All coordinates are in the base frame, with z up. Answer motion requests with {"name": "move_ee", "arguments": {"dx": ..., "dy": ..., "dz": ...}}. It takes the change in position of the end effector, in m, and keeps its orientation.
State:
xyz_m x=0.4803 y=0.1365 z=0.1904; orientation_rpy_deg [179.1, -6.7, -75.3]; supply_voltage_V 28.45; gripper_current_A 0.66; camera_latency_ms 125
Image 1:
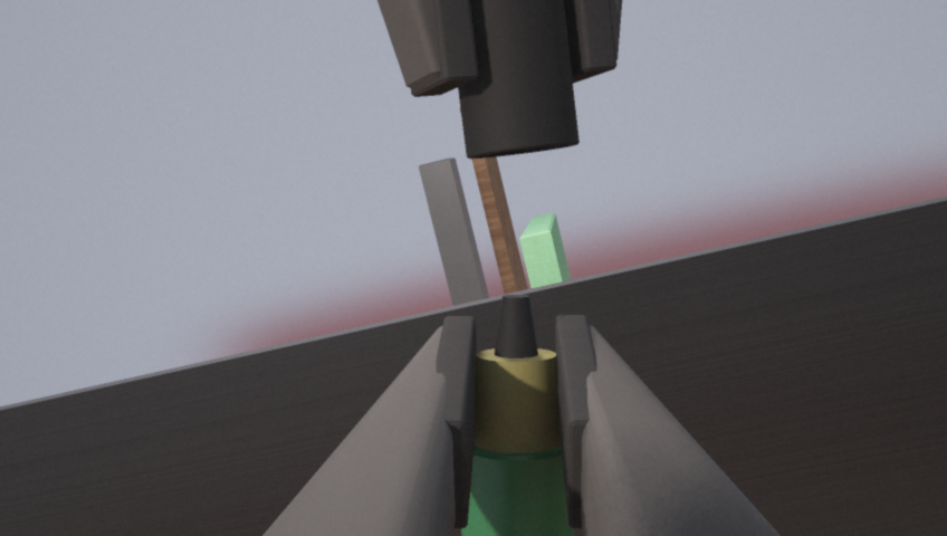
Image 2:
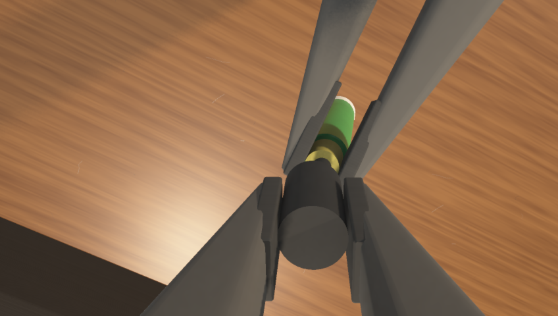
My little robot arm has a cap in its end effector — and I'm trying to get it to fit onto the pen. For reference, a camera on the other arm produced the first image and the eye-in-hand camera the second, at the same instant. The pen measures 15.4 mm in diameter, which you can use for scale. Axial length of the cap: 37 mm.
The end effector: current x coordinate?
0.4803 m
